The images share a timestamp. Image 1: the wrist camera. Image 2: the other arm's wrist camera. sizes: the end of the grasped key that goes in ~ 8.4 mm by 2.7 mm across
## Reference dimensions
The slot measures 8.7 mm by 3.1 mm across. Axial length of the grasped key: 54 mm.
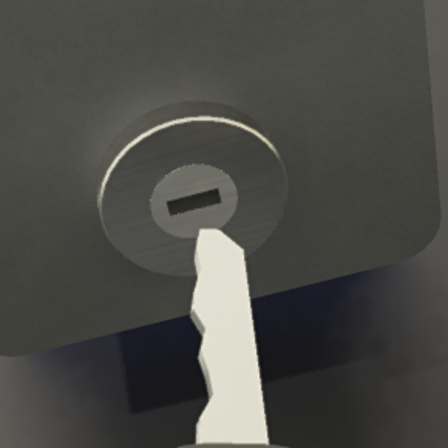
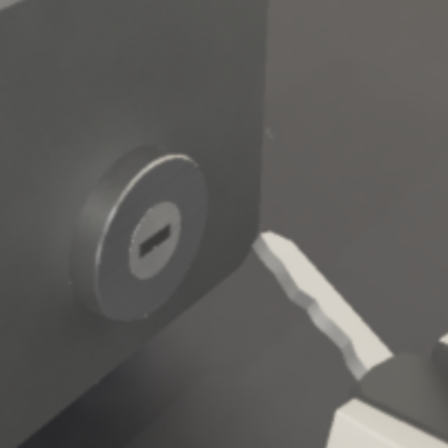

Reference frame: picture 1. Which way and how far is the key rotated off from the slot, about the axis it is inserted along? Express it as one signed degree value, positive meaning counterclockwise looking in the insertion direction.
-15°
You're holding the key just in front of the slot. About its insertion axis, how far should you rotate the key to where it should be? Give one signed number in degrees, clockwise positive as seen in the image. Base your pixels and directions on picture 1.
-15°
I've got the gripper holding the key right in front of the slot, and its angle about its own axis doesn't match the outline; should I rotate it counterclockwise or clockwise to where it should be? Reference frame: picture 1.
Rotate it 15° counterclockwise.
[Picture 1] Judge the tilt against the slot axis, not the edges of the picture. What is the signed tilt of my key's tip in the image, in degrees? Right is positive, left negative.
11°
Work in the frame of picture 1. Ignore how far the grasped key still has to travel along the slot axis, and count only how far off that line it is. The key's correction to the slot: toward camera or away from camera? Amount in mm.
Away from camera, 9.6 mm.
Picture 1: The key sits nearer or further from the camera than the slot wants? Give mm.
Nearer, 9.6 mm.
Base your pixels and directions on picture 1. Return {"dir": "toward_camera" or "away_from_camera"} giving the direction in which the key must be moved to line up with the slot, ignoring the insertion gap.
{"dir": "away_from_camera"}
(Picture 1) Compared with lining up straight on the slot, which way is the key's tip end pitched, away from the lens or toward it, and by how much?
Toward the lens, 24°
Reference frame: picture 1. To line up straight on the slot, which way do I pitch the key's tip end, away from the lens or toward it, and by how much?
Away from the lens, 24°
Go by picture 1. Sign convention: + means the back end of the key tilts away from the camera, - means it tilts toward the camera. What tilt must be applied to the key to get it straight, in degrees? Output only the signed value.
-24
